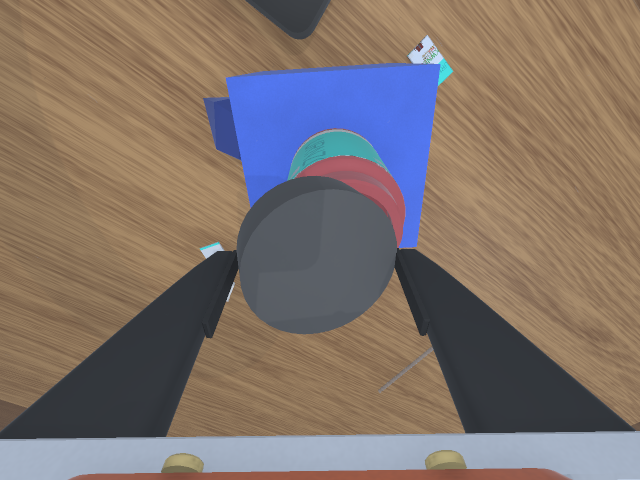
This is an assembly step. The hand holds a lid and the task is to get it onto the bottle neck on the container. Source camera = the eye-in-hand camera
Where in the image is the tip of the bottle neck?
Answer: [345, 236]

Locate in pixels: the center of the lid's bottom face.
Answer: [309, 246]

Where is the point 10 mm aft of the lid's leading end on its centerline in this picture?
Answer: [318, 259]

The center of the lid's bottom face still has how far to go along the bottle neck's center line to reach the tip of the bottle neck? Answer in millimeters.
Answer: 12.1 mm

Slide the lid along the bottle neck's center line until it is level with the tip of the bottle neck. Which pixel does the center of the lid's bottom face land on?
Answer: [310, 229]

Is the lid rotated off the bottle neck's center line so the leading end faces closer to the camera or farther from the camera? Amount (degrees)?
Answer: 4 degrees farther

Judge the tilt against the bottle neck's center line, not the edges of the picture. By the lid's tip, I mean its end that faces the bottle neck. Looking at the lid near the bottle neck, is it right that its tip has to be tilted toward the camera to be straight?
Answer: Yes

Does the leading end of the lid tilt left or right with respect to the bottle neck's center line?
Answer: left

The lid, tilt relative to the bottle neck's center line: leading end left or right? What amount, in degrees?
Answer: 17 degrees left

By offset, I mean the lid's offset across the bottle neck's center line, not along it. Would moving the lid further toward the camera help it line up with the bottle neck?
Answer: No

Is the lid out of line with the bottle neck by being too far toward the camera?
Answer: Yes
